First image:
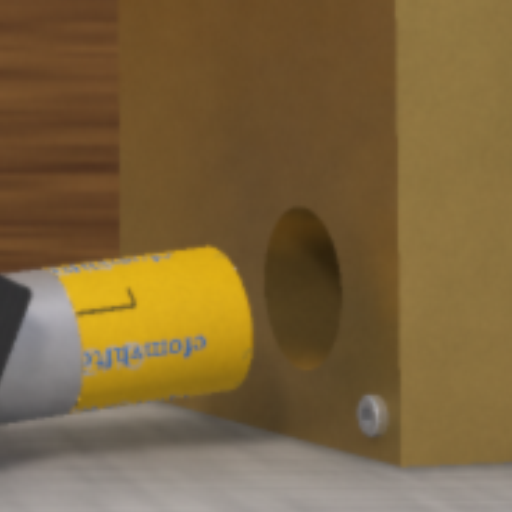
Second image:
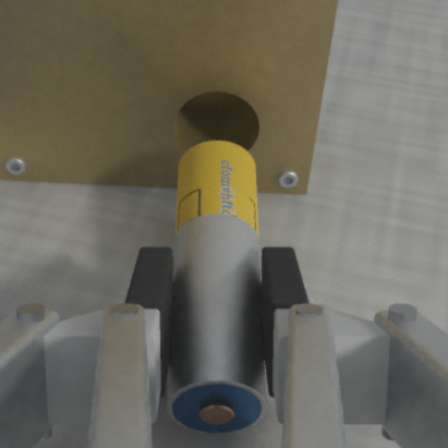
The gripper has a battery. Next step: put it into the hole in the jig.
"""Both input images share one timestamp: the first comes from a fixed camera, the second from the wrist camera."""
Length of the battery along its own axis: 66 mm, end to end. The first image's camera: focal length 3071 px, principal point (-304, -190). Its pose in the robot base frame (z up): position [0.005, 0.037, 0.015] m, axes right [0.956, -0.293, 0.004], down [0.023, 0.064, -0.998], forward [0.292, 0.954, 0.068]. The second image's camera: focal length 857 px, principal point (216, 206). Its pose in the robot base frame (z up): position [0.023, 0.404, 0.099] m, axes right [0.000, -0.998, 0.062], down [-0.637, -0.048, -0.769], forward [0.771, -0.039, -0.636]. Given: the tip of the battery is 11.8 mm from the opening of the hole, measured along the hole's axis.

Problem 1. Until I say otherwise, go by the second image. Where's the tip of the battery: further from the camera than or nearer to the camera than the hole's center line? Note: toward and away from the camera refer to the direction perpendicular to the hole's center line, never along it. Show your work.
The second image: tip at (217, 168), hole at (216, 128)
The first image: tip at (220, 317), hole at (302, 288)
Let g be the gap along the axis, d the offset away from the second image's camera, and s the offset to the right in the second image
s ≈ 0.0 mm
In the second image it looks 9.6 mm out along the axis: 0.56 g + 0.83 d = 9.6
In the first image it looks 10.4 mm out along the axis: 0.88 g + 0.02 d - 0.47 s = 10.4
Solving: g = 11.7 mm, d = 3.6 mm
Answer: further

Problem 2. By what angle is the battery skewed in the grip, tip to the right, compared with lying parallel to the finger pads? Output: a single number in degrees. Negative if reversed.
0

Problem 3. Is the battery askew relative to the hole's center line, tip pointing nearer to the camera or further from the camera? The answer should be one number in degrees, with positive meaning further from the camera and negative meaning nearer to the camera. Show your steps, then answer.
Tip at (217, 168)
50 mm back along its center line: (216, 342)
If it were straight, that would be at (216, 325)
The difference has a component of 17.8 px further from the camera
At about 3.48 px/mm, that's 17.8 / 3.48 = 5.1 mm
Its back end leans asin(5.1 / 50) = 6° that way, so its tip points nearer to the camera
Answer: -6
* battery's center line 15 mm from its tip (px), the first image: (114, 333)
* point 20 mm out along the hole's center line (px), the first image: (161, 291)
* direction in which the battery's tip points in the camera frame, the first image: [0.95, -0.08, 0.30]
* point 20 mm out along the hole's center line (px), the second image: (216, 178)
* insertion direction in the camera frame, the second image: [0.00, -0.64, 0.77]
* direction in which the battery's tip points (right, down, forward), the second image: [0.00, -0.71, 0.70]
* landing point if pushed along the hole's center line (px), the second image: (217, 139)
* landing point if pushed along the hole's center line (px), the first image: (303, 315)
